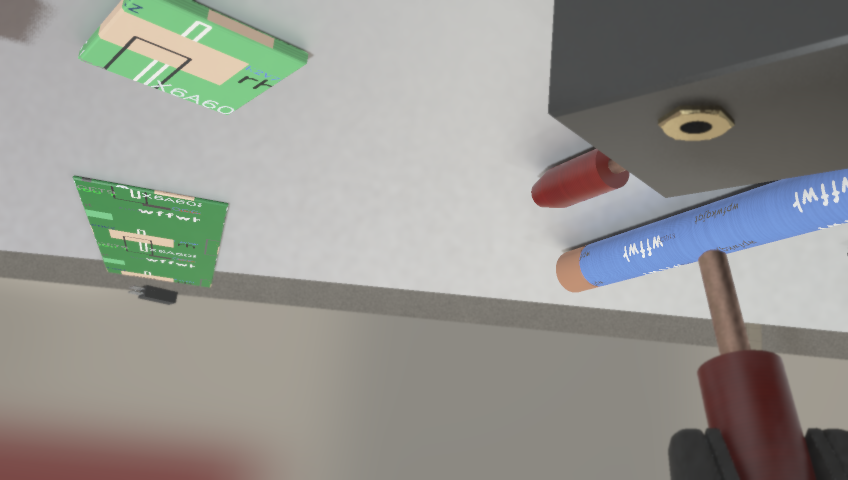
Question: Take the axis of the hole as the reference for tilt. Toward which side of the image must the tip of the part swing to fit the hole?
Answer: Right
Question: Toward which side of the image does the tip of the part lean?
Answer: Left
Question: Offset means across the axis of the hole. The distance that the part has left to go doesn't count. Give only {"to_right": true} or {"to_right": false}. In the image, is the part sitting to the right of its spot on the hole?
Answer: {"to_right": true}
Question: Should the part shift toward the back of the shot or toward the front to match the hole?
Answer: Toward the front
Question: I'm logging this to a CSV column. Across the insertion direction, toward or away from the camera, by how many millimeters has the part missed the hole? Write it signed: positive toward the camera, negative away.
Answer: -1.5
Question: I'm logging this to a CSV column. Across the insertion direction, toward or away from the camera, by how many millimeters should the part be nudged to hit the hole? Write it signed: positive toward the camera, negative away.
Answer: 1.5
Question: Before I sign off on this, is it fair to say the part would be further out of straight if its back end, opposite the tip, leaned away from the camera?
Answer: No
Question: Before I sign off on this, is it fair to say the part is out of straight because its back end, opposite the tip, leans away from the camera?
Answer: No
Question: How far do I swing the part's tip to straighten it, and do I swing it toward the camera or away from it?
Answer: 15°, toward the camera
